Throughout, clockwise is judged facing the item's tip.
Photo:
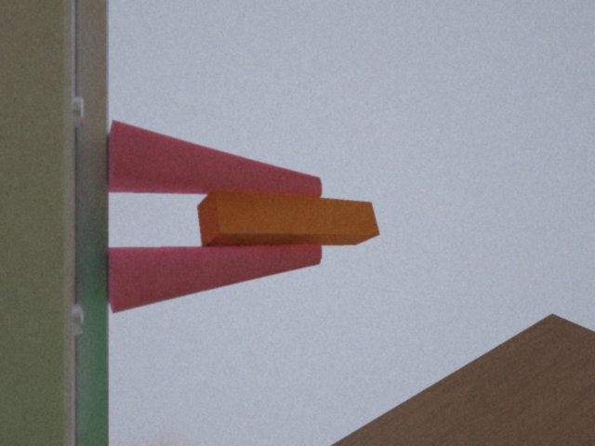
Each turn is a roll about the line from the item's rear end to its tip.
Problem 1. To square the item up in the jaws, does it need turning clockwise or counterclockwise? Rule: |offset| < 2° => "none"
Counterclockwise
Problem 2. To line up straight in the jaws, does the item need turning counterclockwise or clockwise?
Counterclockwise
